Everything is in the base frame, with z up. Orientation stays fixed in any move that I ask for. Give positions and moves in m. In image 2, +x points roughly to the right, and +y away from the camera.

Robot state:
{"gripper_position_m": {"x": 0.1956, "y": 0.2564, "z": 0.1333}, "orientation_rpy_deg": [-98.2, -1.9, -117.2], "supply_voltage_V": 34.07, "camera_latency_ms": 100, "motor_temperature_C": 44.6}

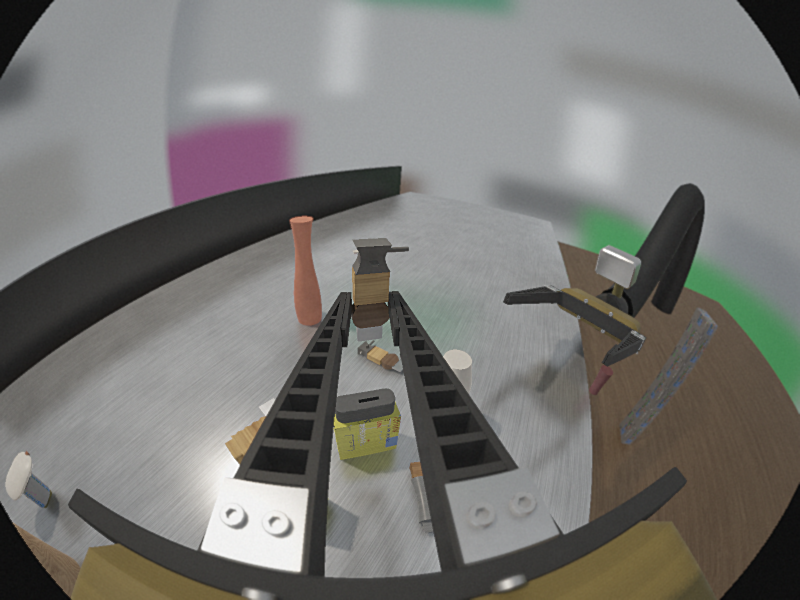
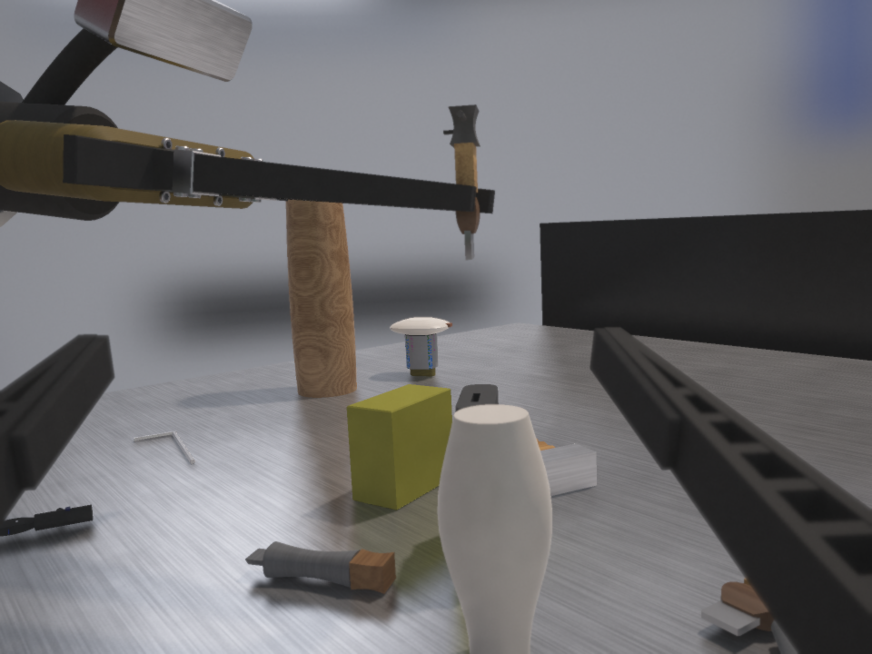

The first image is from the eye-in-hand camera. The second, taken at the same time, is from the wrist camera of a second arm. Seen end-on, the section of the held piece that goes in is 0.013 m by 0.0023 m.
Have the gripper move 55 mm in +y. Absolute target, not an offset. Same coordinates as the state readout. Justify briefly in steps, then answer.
Now at {"x": 0.1956, "y": 0.2564, "z": 0.1333}
Move by {"x": 0.0000, "y": 0.0550, "z": 0.0000}
x: 0.1956 + 0.0000 = 0.1956
y: 0.2564 + 0.0550 = 0.3114
z: 0.1333 + 0.0000 = 0.1333
Answer: {"x": 0.1956, "y": 0.3114, "z": 0.1333}
